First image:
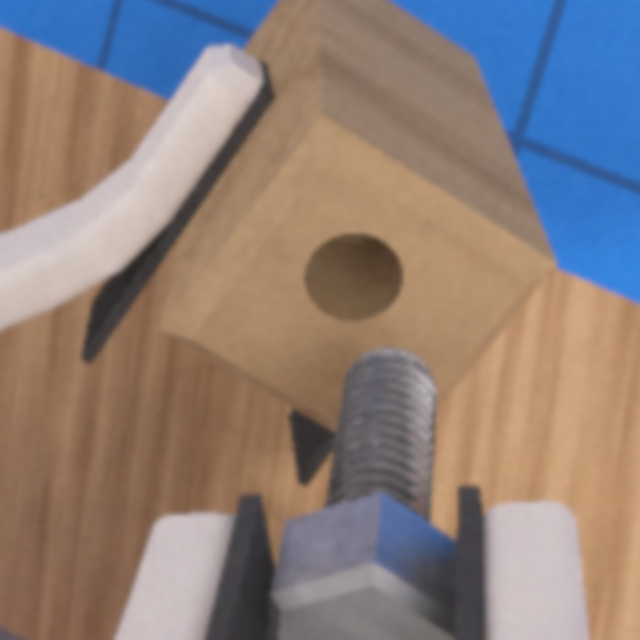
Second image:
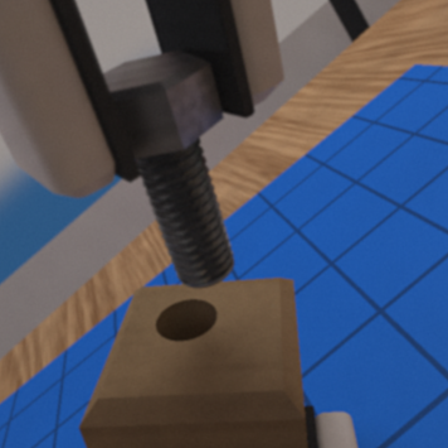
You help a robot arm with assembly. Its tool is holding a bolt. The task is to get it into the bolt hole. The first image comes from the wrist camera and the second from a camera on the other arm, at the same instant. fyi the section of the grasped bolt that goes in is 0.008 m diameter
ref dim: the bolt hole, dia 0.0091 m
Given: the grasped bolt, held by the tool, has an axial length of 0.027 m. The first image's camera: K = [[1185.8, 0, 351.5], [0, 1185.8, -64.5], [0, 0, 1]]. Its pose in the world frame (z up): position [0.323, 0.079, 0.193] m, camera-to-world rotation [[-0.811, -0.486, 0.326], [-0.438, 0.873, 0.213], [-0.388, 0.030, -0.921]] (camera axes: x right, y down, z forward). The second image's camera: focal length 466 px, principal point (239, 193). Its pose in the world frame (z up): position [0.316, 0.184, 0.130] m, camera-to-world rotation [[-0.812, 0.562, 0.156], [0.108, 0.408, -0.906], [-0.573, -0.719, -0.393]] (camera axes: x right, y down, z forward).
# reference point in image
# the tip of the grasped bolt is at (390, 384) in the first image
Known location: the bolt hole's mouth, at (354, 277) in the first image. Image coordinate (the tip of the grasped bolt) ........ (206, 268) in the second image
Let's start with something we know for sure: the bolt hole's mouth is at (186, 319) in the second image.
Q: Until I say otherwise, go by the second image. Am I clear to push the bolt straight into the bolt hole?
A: Not yet. Swing the bolt's tail end 7° right and 5° away from the camera, pivoting on its tip. Move the bolt 0.004 m left and 0.003 m away from the camera. Then guide it straight in.
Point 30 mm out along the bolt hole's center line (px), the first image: (373, 516)
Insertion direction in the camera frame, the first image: [-0.04, -0.26, 0.97]
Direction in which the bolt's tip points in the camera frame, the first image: [0.10, -0.29, 0.95]
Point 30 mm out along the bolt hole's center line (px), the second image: (144, 120)
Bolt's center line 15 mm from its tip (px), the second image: (174, 171)
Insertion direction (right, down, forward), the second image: [0.12, 0.90, 0.42]
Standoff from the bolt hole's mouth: 0.010 m
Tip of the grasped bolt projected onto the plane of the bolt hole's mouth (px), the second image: (217, 326)
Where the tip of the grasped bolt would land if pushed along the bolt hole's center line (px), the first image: (382, 319)

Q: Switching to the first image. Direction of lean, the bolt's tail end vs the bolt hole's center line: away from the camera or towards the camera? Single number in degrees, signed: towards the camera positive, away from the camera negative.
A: -1
